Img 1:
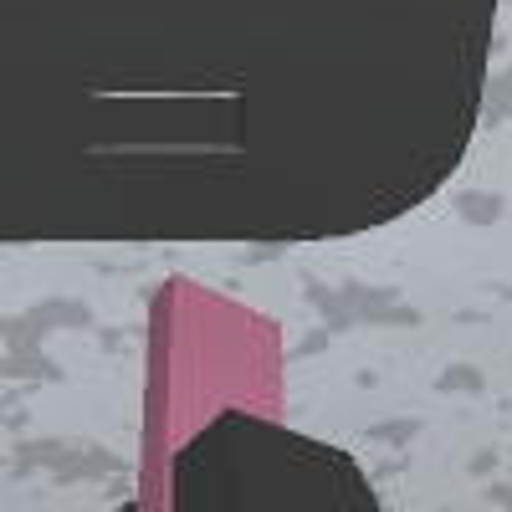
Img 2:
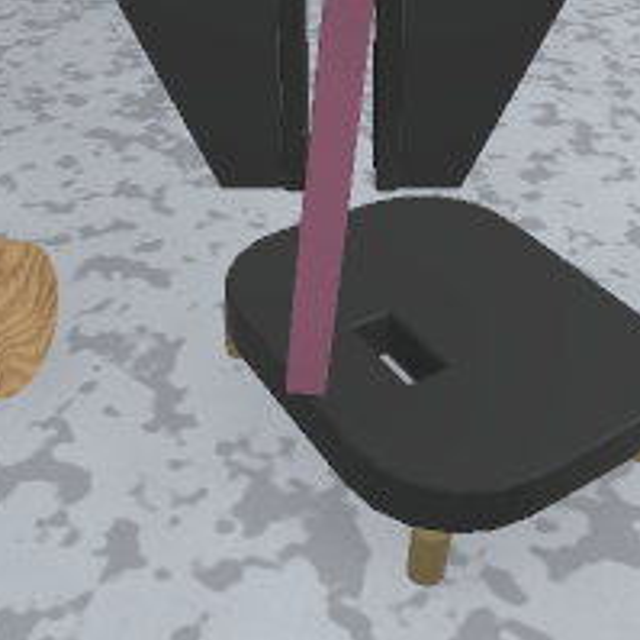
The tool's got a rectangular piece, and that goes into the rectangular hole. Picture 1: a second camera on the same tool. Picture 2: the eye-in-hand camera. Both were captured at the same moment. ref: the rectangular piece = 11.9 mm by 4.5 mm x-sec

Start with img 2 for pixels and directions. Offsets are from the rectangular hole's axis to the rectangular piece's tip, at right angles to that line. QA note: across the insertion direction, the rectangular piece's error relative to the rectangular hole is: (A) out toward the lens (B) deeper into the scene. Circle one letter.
A

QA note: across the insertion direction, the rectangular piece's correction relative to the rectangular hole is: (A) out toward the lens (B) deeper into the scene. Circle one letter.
B

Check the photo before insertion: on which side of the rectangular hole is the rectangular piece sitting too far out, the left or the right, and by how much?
The left, 11 mm

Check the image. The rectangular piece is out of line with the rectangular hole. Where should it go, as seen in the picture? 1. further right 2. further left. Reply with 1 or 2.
1

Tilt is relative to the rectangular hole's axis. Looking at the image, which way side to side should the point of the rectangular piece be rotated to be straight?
Right

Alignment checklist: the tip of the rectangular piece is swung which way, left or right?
left
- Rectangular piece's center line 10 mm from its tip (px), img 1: (214, 386)

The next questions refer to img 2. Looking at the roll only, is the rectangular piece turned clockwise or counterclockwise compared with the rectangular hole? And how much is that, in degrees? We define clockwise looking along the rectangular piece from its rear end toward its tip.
Clockwise, 32 degrees

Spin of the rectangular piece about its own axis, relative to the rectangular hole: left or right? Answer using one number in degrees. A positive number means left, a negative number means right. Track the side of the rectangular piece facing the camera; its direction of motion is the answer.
32
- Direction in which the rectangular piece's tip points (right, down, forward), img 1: [0.01, -0.76, 0.65]
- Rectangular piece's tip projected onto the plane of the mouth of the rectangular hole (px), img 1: (216, 254)
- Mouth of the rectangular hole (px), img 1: (163, 123)
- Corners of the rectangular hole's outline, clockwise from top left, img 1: (86, 97), (239, 97), (238, 148), (90, 148)

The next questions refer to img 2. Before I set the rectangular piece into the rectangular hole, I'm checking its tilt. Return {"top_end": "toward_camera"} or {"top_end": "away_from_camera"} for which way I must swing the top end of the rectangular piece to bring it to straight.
{"top_end": "toward_camera"}

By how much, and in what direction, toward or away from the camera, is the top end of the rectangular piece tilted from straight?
4° away from the camera
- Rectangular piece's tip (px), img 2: (306, 361)
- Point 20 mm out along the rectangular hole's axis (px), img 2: (408, 217)
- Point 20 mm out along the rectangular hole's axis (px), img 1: (156, 283)
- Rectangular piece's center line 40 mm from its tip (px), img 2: (343, 28)
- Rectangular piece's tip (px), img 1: (215, 312)
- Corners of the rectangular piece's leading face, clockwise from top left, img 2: (290, 331), (326, 334), (325, 395), (285, 392)
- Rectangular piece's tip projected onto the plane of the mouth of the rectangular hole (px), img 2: (306, 410)
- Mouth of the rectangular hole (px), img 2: (398, 345)
